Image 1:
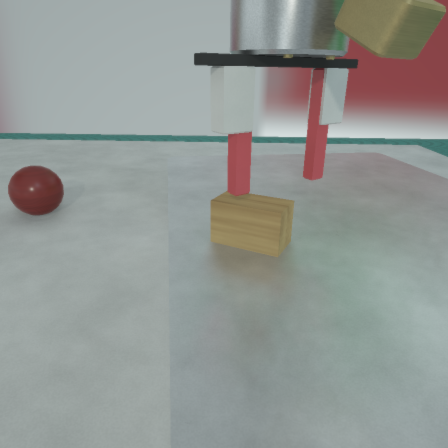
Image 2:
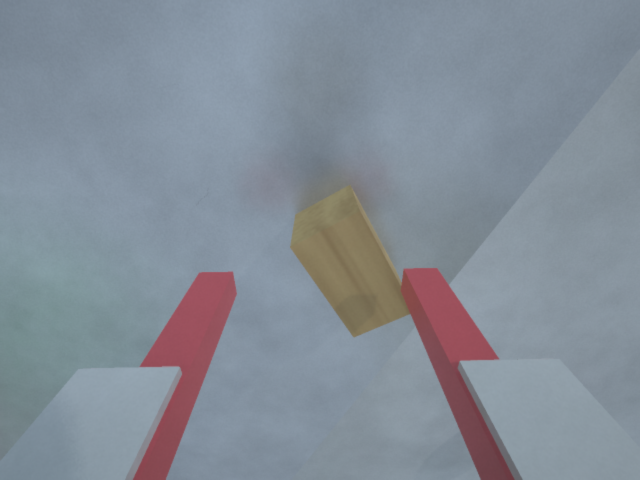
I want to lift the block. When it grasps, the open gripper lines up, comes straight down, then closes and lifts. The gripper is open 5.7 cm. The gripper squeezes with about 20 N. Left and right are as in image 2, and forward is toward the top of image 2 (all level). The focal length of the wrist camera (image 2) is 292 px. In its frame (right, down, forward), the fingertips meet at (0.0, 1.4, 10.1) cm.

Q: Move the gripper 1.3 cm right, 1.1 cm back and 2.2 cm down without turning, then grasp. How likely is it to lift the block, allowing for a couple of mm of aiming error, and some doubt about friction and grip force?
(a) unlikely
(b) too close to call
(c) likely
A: c

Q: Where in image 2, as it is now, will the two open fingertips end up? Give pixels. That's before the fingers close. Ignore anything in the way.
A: (282, 272) and (414, 270)

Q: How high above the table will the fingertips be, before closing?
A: 2.1 cm
